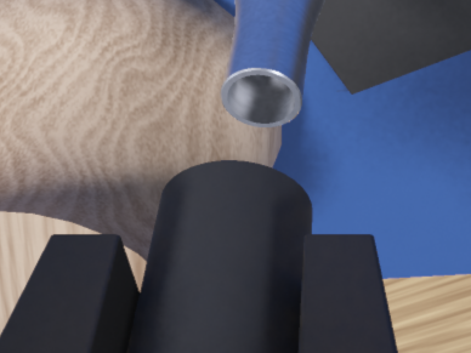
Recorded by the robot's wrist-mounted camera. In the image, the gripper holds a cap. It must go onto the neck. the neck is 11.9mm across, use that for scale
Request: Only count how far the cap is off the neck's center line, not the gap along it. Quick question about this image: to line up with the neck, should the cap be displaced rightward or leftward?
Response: It should be displaced rightward.
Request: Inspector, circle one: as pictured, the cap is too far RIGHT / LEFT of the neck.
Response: Left
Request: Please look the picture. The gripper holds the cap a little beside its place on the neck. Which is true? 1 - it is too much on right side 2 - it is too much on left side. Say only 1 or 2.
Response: 2
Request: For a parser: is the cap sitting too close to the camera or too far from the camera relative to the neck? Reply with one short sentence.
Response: It is too close to the camera.
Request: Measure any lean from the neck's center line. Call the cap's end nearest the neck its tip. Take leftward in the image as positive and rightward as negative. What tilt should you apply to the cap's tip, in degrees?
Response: -2°
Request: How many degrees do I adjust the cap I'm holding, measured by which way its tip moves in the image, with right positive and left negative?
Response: 2°
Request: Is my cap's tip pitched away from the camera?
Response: No.
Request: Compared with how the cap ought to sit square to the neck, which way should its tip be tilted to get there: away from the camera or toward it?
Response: Away from the camera
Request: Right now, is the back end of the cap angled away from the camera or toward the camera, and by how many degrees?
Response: Away from the camera, 2 degrees
